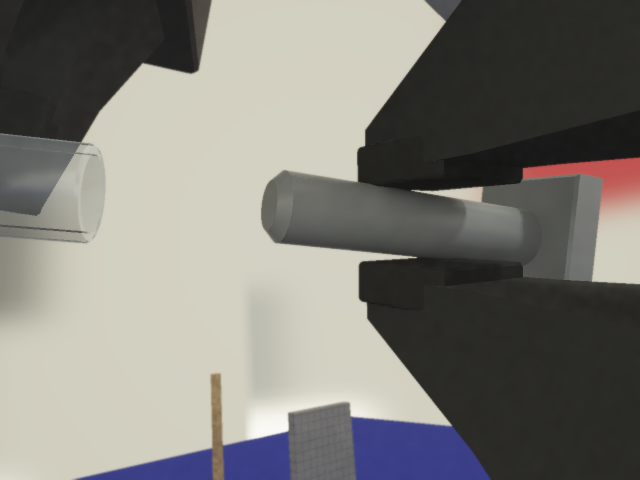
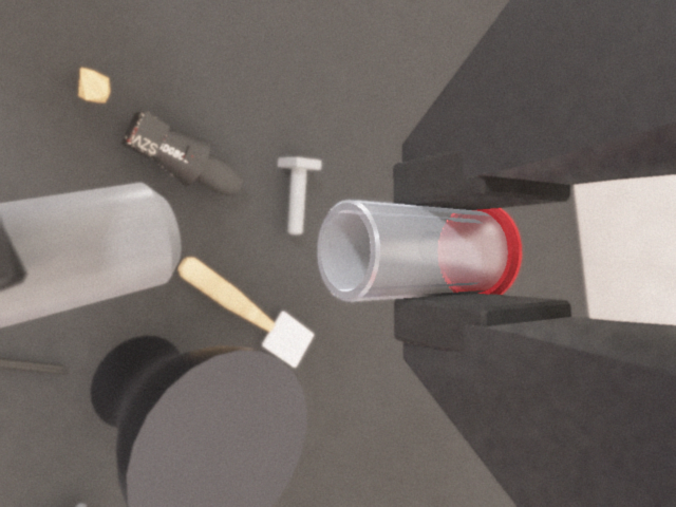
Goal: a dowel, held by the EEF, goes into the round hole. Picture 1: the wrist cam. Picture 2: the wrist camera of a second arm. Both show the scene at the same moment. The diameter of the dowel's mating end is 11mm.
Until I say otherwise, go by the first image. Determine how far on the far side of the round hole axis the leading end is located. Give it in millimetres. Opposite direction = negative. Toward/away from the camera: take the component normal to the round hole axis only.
-1.9

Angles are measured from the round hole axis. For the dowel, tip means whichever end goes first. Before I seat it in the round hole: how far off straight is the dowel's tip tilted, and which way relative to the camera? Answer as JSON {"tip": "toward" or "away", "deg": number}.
{"tip": "toward", "deg": 13}

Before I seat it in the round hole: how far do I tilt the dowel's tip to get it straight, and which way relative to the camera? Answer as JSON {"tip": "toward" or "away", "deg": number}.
{"tip": "away", "deg": 13}

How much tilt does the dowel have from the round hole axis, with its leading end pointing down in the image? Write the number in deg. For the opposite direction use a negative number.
-2

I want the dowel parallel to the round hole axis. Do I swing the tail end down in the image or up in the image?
Up
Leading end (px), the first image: (268, 205)
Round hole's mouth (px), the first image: (93, 194)
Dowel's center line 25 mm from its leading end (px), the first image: (410, 223)
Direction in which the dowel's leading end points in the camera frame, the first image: [-0.91, -0.10, -0.41]
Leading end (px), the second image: (166, 230)
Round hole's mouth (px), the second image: (344, 250)
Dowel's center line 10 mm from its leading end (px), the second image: (66, 251)
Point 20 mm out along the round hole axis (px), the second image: (206, 249)
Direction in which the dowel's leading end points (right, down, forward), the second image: [0.78, -0.23, 0.59]
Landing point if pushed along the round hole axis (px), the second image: (346, 236)
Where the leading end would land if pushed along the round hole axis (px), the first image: (89, 188)
